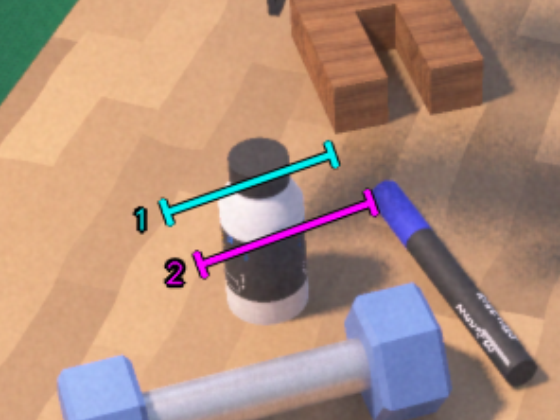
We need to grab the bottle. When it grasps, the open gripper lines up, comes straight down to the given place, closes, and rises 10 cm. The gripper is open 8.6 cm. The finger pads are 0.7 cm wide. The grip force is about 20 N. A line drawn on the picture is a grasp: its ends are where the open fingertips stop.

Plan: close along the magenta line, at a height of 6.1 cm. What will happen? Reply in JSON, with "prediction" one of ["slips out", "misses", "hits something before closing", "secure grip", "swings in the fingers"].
{"prediction": "misses"}
